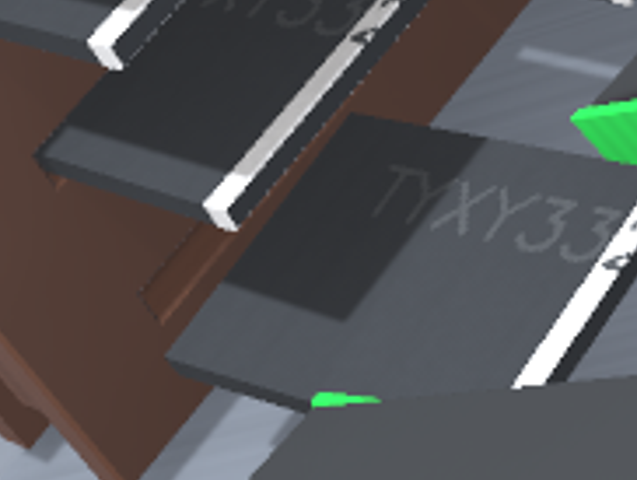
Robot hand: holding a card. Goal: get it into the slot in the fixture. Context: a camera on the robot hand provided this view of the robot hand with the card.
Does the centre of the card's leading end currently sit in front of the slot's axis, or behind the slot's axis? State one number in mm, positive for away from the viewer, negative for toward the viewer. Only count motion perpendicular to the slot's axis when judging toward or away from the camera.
-2.4

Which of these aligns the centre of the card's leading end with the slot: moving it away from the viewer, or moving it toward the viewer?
away

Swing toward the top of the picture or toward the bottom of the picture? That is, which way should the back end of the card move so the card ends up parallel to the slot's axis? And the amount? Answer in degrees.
3° down

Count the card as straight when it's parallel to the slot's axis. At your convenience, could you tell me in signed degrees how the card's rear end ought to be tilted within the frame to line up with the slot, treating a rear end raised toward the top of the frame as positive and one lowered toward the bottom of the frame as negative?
-3°
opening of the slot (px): (253, 185)
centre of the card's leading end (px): (264, 240)
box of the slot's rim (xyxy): [141, 56, 359, 319]
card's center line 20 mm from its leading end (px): (462, 288)
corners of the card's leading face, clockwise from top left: (348, 111), (361, 130), (176, 374), (161, 356)
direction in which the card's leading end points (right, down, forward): [-0.72, -0.18, 0.67]
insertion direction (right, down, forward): [-0.71, -0.22, 0.67]
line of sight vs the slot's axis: 43°
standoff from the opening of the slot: 5.4 mm
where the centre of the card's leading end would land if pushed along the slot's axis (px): (216, 225)
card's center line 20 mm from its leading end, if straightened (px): (458, 301)
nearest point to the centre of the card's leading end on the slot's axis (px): (301, 200)
